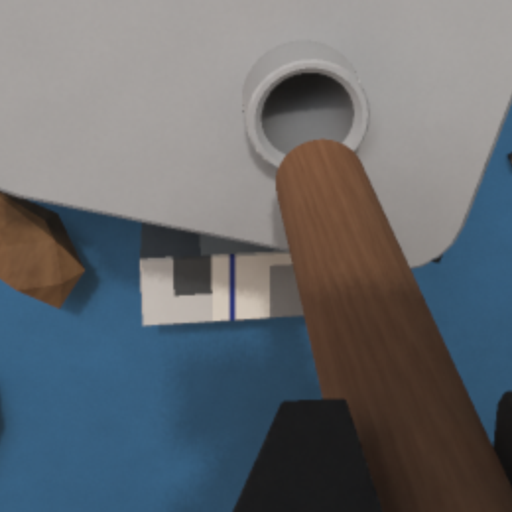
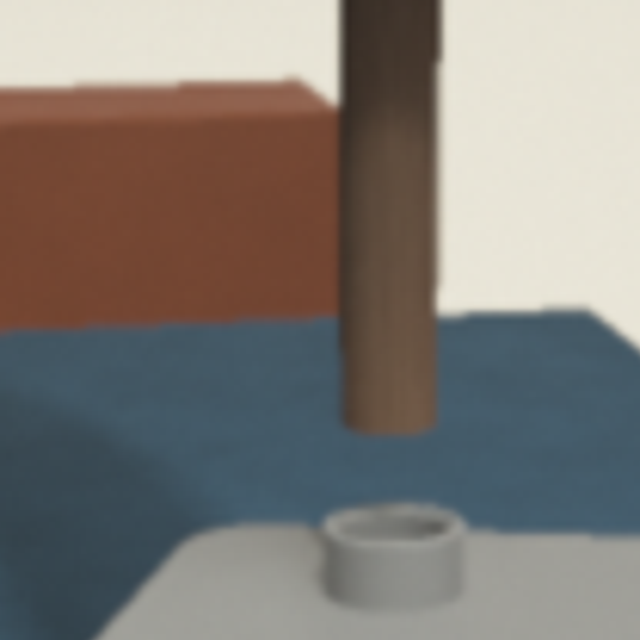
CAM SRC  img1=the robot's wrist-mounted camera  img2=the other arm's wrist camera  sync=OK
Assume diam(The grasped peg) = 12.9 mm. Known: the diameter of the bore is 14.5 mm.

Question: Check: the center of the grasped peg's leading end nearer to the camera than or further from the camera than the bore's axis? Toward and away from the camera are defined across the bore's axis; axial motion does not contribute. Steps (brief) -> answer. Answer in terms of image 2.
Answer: Image 2: leading end at [388, 421], bore at [393, 523]
Image 1: leading end at [320, 181], bore at [308, 119]
Let g be the gap along the axis, d the offset away from image 2's camera, and s the offset to the right in image 2
s ≈ -0.4 mm
In image 2 it looks 13.4 mm out along the axis: 0.96 g + 0.29 d = 13.4
In image 1 it looks 8.9 mm out along the axis: 0.42 g + 0.82 d - 0.38 s = 8.9
Solving: g = 12.7 mm, d = 4.2 mm
=> further
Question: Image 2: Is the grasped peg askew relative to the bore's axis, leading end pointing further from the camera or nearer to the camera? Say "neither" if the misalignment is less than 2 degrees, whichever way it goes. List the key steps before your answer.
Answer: If it were straight, the grasped peg would be seen about 77° from end-on
It's seen about 73° from end-on
Its tail end leans 77 - 73 = 4° nearer to the camera, so its leading end points further from the camera
=> further
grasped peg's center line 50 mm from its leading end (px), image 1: [394, 400]
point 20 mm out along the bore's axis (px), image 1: [329, 178]
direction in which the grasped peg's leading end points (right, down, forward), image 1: [-0.11, -0.26, 0.96]
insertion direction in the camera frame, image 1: [-0.12, -0.32, 0.94]
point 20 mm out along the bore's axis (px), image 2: [390, 374]
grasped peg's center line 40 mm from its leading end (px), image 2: [389, 110]
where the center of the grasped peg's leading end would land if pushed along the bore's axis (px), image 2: [389, 514]
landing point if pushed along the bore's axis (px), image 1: [308, 143]
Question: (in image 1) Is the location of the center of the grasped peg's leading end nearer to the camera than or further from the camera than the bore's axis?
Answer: further
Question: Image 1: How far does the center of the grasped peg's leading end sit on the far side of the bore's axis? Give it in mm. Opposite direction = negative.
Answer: 3.9
